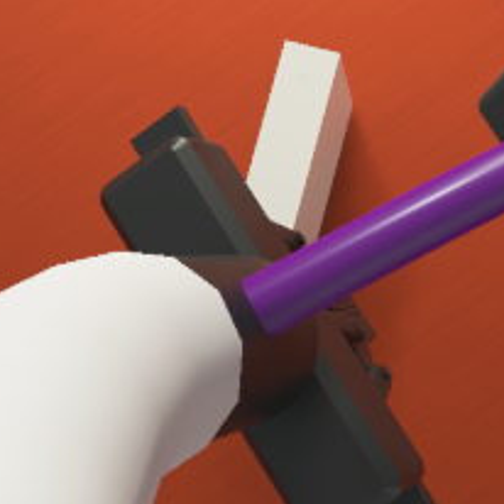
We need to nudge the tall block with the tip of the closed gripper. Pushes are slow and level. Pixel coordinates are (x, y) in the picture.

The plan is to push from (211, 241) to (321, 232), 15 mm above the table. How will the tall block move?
It slides, and turns counterclockwise by about 40° (seen from above).
